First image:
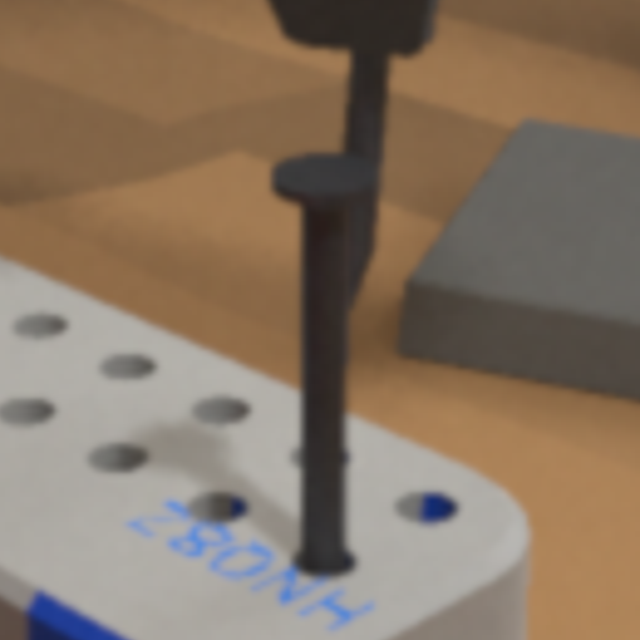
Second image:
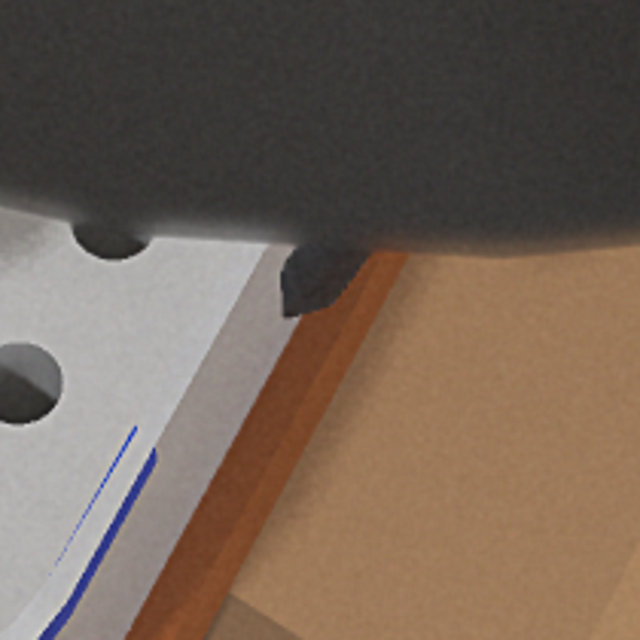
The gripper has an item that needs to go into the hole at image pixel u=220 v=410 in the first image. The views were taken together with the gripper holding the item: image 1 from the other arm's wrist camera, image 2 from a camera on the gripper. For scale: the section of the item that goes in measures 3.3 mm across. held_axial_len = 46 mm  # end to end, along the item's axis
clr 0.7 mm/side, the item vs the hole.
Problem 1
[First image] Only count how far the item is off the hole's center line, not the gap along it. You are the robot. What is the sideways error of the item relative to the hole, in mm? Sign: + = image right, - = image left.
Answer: +10 mm
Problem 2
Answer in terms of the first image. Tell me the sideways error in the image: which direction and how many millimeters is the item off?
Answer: Right, 10 mm
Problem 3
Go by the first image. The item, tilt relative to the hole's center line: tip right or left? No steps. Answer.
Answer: Left
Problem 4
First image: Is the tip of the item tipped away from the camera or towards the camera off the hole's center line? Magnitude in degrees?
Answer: 12.0° towards
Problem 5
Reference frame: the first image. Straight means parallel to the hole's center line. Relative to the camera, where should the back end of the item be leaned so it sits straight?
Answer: Toward the camera
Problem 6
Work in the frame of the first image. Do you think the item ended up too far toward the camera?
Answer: No
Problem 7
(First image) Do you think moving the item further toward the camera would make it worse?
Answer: No
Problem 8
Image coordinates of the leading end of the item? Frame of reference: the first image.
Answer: (350, 308)
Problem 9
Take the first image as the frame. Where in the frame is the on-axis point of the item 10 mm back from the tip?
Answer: (360, 187)
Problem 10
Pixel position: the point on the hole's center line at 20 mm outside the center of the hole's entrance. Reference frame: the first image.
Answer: (217, 178)
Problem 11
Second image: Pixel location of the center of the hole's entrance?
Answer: (113, 220)
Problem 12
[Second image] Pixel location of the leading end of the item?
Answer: (286, 314)
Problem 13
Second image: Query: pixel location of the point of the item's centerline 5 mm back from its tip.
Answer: (311, 280)
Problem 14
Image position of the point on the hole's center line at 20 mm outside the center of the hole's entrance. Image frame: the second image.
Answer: (106, 53)
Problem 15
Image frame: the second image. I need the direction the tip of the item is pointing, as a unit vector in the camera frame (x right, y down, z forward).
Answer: [-0.32, 0.32, 0.89]
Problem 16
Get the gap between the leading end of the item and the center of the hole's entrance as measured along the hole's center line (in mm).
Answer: 6
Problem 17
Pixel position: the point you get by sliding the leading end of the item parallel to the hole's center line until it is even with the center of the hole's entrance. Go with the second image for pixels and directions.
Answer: (282, 354)
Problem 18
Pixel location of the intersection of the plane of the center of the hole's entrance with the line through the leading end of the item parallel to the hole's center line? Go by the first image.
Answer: (349, 373)
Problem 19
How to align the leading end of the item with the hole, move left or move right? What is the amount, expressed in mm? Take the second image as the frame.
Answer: 9 mm left
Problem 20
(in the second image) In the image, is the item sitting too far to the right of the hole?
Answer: Yes
